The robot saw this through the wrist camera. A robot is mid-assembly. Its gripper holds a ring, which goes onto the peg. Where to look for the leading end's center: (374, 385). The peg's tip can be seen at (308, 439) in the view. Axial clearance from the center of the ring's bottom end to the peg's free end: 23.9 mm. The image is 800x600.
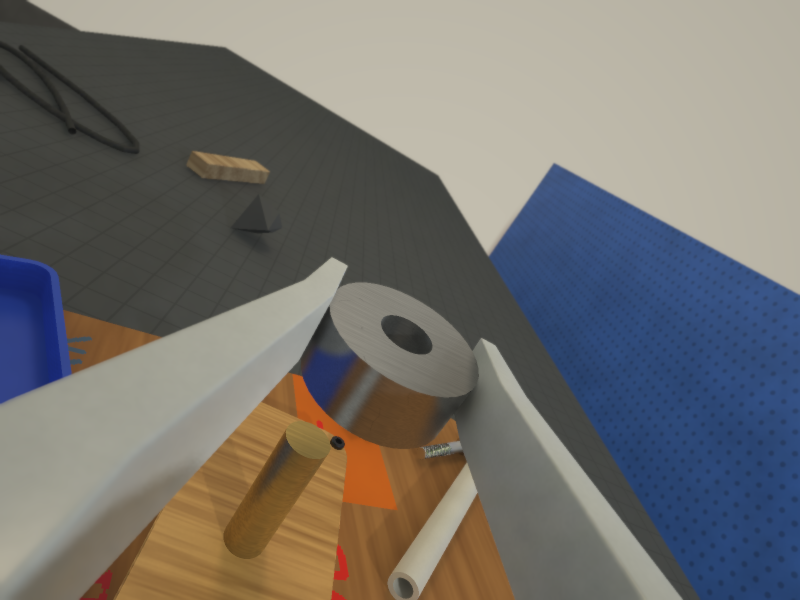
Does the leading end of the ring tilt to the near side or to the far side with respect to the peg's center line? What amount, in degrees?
far side, 5 degrees
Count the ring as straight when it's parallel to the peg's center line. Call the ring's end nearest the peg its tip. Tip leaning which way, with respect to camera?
Away from the camera.
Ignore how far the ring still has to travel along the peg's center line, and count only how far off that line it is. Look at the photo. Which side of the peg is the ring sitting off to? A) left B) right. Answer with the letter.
B
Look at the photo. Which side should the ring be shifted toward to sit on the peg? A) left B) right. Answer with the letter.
A
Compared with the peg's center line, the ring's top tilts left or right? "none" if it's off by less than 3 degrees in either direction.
none
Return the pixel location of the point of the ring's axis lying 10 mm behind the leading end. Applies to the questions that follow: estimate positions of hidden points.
(393, 355)
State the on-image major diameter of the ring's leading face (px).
159 px
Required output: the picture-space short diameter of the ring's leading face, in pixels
94 px
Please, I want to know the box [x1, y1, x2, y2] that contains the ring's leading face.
[300, 332, 442, 449]
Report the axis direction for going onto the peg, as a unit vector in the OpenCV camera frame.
[-0.51, 0.79, 0.35]
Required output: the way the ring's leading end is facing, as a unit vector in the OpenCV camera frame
[-0.47, 0.77, 0.43]
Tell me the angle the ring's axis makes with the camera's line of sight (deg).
55 degrees
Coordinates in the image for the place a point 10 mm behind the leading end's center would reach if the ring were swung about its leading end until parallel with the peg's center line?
(395, 354)
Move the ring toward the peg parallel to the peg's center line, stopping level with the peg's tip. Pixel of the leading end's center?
(329, 451)
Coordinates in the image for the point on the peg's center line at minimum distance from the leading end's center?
(352, 371)
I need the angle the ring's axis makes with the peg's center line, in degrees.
6 degrees
